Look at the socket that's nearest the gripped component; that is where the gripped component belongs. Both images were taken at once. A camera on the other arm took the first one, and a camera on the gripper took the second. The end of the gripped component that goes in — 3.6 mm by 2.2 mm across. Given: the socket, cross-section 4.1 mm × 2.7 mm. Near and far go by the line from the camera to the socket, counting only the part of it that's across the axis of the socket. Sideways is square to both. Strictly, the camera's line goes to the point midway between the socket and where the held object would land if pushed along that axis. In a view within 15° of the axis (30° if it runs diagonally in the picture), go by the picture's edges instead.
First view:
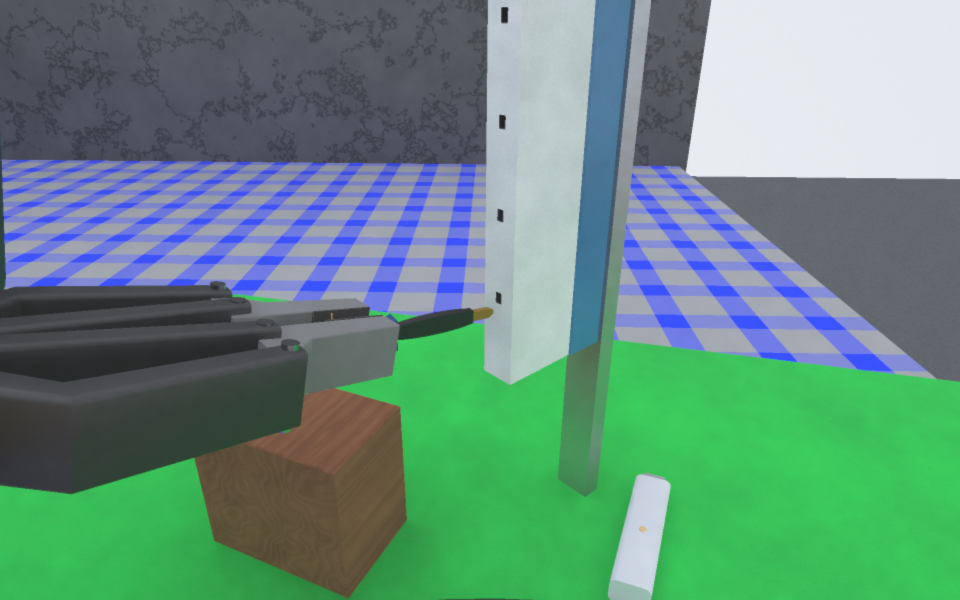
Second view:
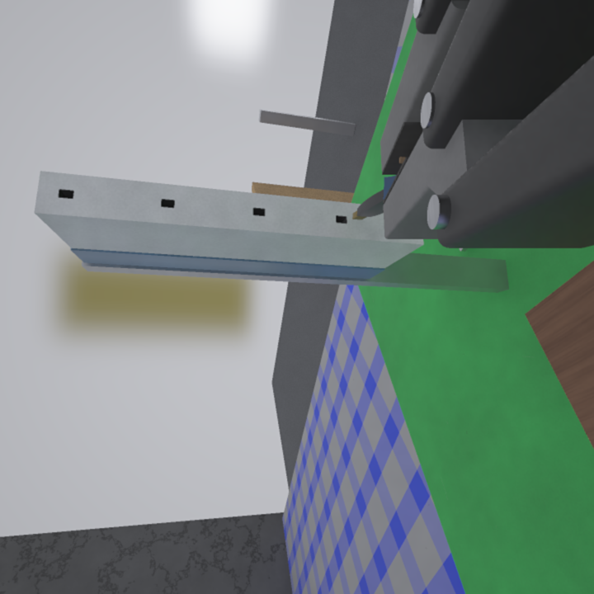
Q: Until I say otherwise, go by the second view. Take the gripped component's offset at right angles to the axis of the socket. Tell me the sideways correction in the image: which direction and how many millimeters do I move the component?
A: Left, 3.3 mm
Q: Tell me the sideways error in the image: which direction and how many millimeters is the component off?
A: Right, 3.3 mm
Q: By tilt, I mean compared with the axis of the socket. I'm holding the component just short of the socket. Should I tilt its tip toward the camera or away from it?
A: Toward the camera.
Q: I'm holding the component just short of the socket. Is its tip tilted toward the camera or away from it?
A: Away from the camera.
